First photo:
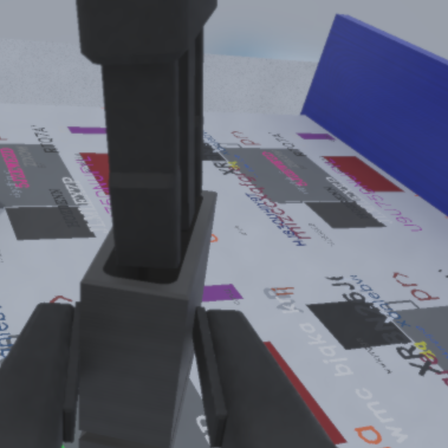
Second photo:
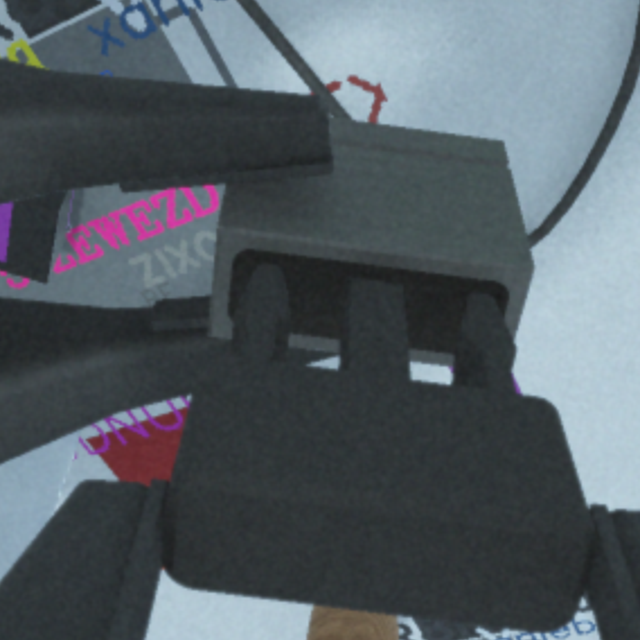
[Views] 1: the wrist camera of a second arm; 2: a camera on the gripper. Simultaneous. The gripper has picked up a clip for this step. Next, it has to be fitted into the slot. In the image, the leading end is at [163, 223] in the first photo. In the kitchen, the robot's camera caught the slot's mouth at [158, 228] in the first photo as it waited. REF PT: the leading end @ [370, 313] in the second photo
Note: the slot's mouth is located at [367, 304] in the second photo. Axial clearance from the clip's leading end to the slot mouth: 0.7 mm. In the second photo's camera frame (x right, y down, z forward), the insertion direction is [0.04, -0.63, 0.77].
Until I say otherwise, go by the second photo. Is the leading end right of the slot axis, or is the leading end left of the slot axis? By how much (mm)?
Right, 0.3 mm

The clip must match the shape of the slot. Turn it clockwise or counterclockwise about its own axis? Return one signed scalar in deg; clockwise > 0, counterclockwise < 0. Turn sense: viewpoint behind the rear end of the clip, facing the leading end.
0

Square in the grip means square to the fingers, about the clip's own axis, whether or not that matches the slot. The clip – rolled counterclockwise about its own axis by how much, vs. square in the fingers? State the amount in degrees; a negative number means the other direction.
-5

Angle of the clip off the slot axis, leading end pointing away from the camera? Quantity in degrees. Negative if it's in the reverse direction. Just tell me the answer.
+6
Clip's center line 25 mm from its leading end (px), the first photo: [157, 18]
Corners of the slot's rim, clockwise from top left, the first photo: [146, 186], [204, 193], [175, 286], [99, 274]
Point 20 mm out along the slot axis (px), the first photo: [172, 72]
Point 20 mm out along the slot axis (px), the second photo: [368, 418]
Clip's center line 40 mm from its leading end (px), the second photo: [376, 537]
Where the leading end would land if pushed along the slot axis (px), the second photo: [370, 310]
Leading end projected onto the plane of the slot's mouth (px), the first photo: [163, 228]
